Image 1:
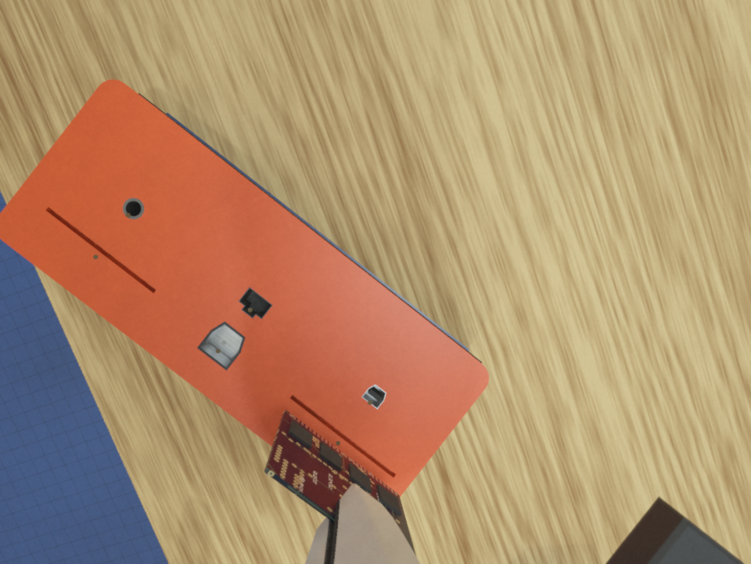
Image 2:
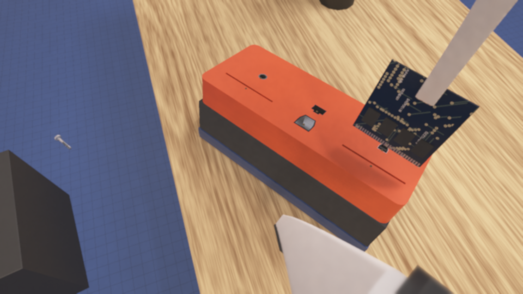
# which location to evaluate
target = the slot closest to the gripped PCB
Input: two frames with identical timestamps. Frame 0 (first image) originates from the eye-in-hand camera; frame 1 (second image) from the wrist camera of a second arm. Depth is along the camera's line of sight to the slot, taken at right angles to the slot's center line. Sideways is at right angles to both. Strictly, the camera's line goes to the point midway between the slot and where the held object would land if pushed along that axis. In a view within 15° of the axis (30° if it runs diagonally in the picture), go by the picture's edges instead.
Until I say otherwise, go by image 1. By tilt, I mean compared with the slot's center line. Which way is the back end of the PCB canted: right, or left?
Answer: It's canted right.
